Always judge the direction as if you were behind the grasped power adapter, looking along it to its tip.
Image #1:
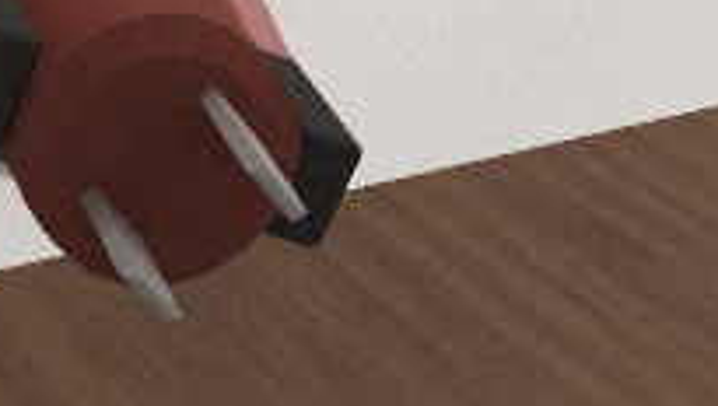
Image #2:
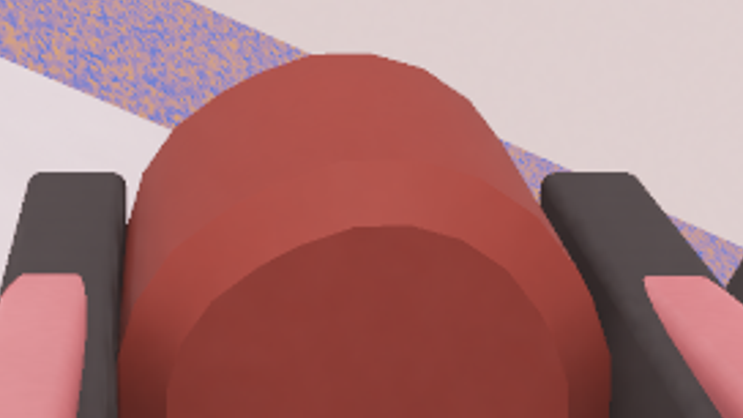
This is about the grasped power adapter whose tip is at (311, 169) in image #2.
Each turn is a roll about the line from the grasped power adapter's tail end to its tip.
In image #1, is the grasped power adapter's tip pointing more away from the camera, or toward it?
Toward
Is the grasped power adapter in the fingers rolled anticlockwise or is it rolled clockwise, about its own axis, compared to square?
Anticlockwise
